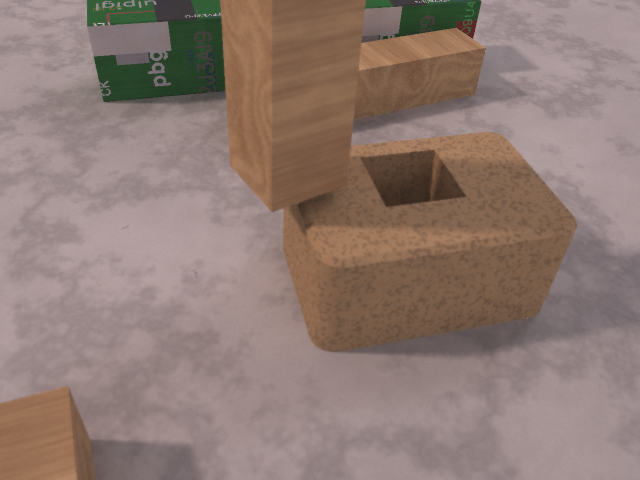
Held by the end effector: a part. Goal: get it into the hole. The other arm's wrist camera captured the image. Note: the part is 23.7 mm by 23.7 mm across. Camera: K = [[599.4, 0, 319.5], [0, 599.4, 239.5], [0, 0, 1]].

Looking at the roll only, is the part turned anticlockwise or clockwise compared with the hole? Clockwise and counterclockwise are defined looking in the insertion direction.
Anticlockwise
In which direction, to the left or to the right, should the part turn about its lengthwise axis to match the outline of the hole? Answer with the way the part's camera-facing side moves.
Left
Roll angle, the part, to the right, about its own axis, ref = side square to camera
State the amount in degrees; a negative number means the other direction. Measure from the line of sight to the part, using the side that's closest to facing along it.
32
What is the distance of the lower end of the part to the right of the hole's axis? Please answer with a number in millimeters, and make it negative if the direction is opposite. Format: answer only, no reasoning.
-35.4
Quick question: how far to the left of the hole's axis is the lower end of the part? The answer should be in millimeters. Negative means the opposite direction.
35.4
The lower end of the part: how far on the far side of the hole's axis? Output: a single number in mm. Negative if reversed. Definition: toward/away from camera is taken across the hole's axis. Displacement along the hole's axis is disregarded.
-10.9
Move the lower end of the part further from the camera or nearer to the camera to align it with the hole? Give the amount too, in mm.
Further, 10.9 mm
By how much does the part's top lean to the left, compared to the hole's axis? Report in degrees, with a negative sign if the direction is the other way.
0
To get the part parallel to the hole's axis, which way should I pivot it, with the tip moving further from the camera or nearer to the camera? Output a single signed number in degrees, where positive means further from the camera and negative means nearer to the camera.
0
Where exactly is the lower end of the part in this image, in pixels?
[287, 178]
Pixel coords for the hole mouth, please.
[411, 176]
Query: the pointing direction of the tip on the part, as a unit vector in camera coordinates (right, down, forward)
[-0.05, 0.74, 0.67]
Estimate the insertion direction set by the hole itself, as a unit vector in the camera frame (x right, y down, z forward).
[-0.05, 0.74, 0.67]
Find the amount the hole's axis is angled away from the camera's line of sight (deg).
55 deg
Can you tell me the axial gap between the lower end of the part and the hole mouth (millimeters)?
2.8 mm
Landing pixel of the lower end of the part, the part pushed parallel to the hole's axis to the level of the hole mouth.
[287, 187]
